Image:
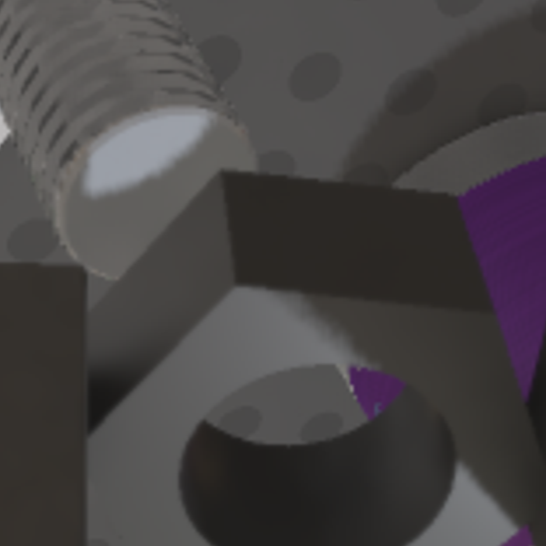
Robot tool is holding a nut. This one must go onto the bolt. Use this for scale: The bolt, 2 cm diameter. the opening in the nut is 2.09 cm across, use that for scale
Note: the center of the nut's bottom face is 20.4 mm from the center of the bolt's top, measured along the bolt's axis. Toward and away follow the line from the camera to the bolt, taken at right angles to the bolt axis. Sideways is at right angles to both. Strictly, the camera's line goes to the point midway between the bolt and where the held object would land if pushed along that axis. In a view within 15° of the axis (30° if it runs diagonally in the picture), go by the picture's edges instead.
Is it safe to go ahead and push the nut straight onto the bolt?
No. Swing the nut's tail end 12 degrees to the right and 13 degrees away from the viewer, pivoting on its leading end. Shift the nut 4.0 mm to the left and 3.7 mm toward the viewer. Then push it straight on.
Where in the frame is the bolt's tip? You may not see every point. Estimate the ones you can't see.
(160, 200)
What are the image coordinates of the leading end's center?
(294, 347)
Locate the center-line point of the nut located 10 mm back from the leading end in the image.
(307, 420)
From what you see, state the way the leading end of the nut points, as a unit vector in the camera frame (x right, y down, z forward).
[0.04, -0.63, 0.78]
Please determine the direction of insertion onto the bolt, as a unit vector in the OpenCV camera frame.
[-0.25, -0.69, 0.68]
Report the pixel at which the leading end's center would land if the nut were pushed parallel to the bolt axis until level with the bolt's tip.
(213, 204)
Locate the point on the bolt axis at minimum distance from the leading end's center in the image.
(237, 344)
